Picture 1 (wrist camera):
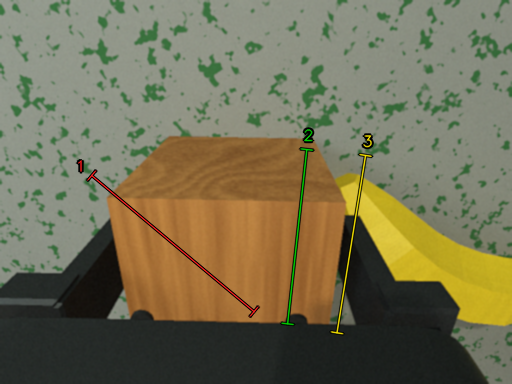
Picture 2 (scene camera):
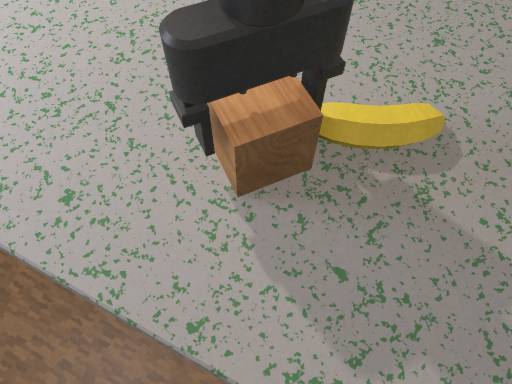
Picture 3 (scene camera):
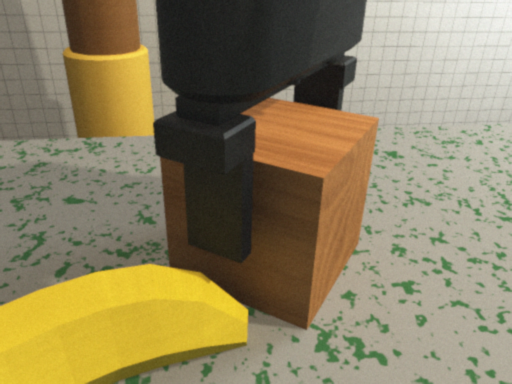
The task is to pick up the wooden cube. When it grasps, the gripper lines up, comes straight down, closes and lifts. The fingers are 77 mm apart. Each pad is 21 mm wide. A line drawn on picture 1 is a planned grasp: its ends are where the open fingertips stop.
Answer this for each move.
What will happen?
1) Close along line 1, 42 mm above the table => A finger hits the wooden cube on the way in.
